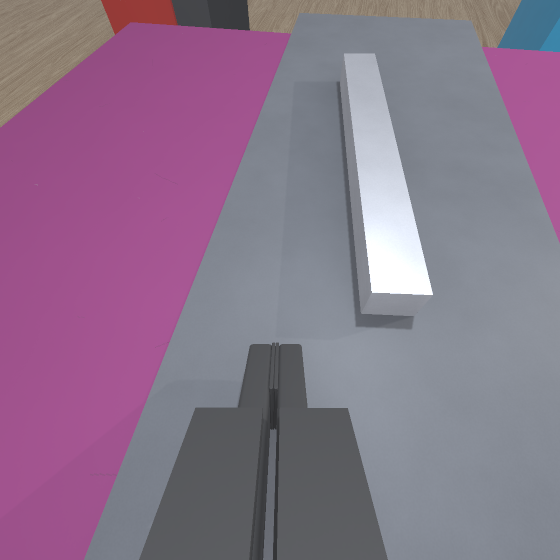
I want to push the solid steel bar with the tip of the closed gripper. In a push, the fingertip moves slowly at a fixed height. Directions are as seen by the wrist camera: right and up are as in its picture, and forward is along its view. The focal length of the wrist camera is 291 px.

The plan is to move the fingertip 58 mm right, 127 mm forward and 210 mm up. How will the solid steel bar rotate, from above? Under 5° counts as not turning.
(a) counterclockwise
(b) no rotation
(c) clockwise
b

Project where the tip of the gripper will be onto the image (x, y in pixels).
[344, 83]
